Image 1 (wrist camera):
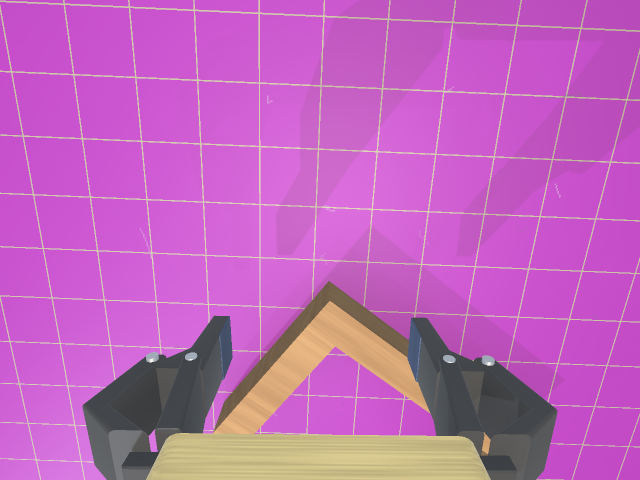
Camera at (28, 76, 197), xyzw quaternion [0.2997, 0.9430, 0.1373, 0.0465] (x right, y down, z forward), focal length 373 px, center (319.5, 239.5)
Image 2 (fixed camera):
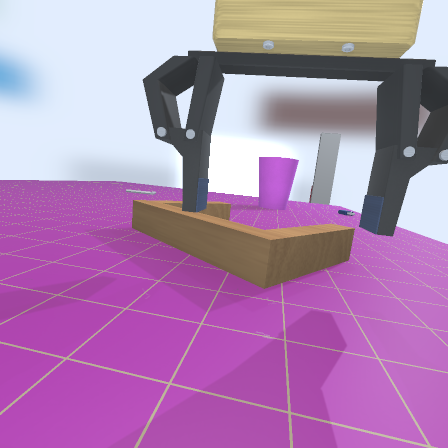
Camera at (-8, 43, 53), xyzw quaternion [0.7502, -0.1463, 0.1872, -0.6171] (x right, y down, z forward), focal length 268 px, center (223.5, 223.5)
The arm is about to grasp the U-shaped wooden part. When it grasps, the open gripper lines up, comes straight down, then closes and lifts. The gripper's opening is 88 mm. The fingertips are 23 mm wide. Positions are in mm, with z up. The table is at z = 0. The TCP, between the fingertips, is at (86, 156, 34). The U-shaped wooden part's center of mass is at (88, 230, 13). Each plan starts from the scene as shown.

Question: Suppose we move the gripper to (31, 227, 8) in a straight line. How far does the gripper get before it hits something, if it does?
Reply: About 31 mm

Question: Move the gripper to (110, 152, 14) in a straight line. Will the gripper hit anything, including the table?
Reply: Yes

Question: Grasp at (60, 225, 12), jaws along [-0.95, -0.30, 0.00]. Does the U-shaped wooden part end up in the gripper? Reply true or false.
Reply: true

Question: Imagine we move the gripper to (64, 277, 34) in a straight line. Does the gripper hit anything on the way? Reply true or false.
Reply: false

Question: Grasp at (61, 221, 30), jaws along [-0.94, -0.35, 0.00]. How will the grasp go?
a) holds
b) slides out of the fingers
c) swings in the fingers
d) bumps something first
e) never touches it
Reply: e

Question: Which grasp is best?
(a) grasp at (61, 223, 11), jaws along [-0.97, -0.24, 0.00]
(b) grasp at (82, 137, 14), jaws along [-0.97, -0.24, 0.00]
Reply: (a)

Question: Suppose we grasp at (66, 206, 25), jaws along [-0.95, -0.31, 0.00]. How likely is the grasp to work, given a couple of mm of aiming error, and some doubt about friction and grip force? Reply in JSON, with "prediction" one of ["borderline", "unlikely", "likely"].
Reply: {"prediction": "borderline"}

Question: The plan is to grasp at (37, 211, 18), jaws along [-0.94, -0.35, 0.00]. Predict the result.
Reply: It's held firmly, and lifts cleanly.

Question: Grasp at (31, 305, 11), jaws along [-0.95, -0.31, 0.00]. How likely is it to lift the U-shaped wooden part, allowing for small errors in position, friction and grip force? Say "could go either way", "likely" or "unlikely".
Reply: unlikely

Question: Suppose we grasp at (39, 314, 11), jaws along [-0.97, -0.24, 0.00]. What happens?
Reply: The fingers miss it, and close on air.

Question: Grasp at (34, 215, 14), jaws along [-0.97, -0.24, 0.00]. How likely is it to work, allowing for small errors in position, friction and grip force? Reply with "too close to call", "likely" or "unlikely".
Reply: likely

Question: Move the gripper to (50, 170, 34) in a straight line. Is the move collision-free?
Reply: Yes.

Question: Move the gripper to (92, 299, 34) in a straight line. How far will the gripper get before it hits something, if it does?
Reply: All the way
